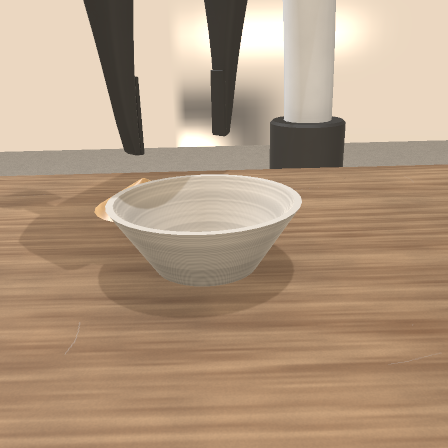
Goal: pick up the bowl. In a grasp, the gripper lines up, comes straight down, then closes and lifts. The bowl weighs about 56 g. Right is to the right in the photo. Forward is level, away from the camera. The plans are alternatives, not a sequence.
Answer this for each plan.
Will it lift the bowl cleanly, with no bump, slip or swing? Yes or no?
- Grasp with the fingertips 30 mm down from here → No
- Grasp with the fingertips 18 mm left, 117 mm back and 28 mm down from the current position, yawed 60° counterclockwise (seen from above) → No
